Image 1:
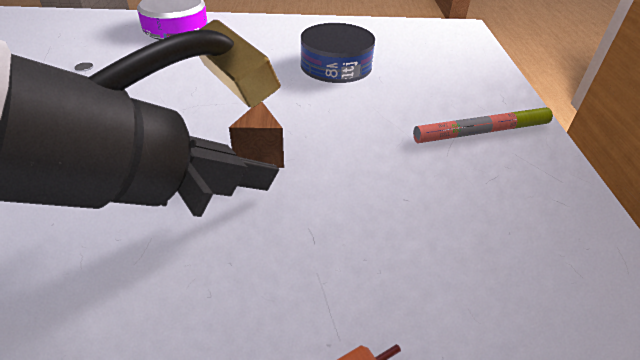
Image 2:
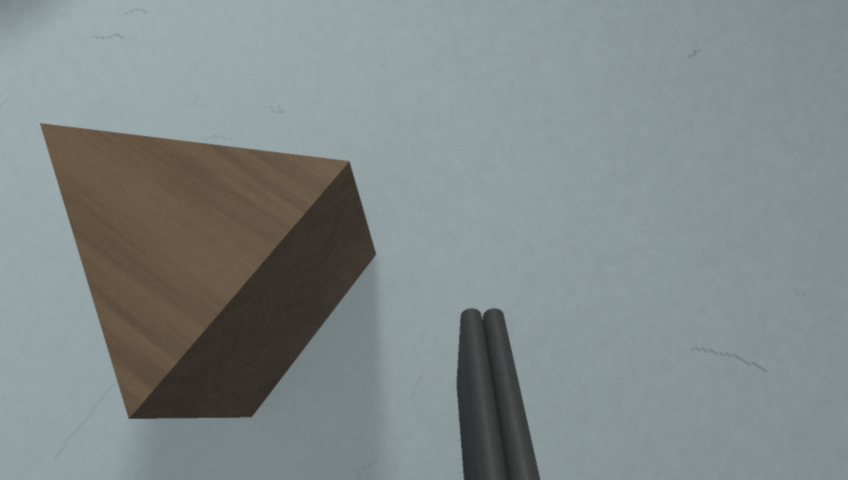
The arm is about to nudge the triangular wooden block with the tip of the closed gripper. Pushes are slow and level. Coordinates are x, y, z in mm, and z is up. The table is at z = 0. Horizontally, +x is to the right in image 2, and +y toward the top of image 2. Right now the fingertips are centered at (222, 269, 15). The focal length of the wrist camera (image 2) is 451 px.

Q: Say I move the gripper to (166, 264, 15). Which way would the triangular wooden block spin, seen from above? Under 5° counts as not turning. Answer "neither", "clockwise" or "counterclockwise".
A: clockwise

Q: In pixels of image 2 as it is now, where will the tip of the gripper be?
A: (156, 380)

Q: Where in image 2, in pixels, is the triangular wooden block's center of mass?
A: (232, 266)
